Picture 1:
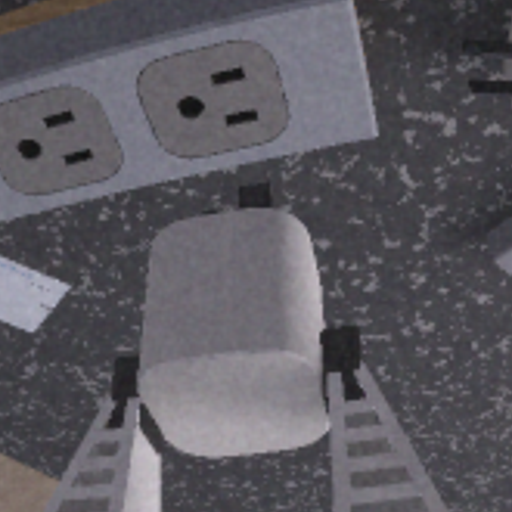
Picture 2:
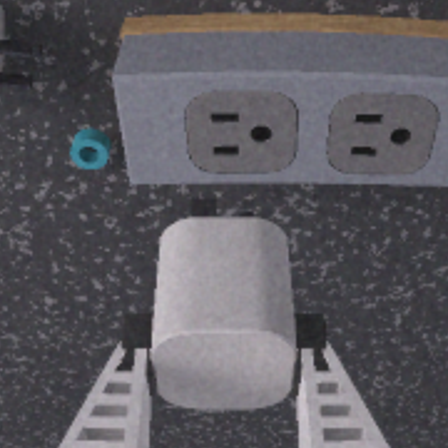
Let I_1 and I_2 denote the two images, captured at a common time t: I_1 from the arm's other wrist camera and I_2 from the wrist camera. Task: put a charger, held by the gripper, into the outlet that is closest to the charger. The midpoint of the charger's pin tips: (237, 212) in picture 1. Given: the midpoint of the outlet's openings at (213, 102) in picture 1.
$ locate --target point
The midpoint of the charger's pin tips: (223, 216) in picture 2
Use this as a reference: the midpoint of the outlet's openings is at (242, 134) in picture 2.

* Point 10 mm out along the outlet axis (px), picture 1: (213, 126)
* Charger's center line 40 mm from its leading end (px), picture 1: (237, 370)
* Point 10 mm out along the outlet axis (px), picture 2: (241, 154)
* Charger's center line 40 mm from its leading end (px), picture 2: (223, 343)
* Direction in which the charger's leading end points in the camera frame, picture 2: [0.00, -0.78, 0.62]
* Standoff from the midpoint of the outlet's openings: 38.6 mm
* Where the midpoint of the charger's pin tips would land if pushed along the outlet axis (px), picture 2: (227, 129)
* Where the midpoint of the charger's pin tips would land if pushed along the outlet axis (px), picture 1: (234, 104)
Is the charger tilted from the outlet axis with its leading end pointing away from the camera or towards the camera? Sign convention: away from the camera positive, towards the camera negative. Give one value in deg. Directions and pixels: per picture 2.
0
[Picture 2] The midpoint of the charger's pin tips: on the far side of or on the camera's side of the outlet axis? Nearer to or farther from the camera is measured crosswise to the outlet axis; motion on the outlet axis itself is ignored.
Camera's side
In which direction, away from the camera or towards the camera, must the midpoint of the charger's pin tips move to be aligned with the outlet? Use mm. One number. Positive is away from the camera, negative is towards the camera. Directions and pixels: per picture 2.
1.9
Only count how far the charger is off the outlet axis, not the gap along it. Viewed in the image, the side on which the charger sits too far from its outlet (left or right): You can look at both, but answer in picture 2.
Left
